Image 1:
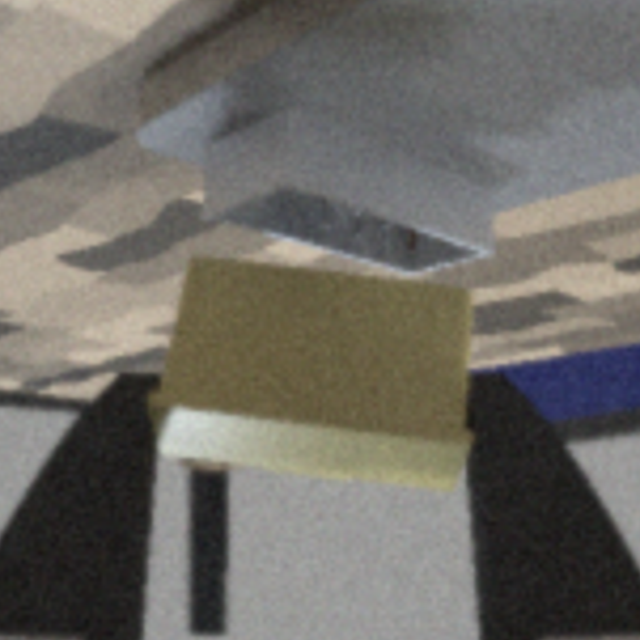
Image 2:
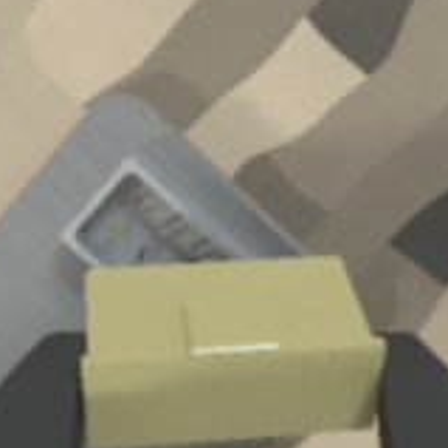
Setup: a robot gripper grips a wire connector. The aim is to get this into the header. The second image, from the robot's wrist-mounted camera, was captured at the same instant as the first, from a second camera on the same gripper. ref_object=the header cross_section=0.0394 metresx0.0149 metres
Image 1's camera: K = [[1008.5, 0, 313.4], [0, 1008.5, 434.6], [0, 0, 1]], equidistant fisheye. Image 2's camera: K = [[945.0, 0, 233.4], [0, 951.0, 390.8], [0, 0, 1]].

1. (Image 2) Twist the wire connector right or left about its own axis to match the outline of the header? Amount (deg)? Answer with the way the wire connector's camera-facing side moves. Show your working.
Across its leading end, its midline runs from [89, 308] to [337, 293]
Matched to the header, that would run from [118, 230] to [300, 362]
So it's rolled about 43° left
So: right, 43°

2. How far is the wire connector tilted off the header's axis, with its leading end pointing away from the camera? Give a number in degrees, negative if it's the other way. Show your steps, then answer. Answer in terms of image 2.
Leading end at [215, 300]
20 mm back along its center line: [231, 382]
If it were straight, that would be at [212, 342]
The difference has a component of 40.3 px away from the camera
At about 6.86 px/mm, that's 40.3 / 6.86 = 5.9 mm
Its tail end leans asin(5.9 / 20) = 17° that way, so its leading end points towards the camera
So: -17

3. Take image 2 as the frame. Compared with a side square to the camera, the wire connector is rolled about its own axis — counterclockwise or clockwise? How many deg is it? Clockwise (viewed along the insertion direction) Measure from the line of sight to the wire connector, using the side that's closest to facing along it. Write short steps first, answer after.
Across its leading end, its midline runs from [89, 308] to [337, 293]
Square to the camera, that would run from [92, 326] to [337, 275]
So it's rolled about 10° clockwise
So: clockwise, 10°
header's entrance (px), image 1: [357, 235]
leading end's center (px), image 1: [329, 298]
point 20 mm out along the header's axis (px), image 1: [358, 372]
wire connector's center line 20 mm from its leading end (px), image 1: [310, 425]
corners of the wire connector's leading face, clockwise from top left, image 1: [188, 253], [475, 287], [459, 342], [197, 310]
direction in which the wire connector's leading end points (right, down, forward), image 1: [0.13, -0.90, 0.43]
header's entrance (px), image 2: [191, 284]
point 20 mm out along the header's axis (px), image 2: [186, 321]
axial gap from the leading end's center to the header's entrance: 9.4 mm
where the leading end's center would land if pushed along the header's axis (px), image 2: [216, 284]
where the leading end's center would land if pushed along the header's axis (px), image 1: [329, 235]

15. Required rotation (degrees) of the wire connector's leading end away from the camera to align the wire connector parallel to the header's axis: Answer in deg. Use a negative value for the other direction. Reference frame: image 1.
-19
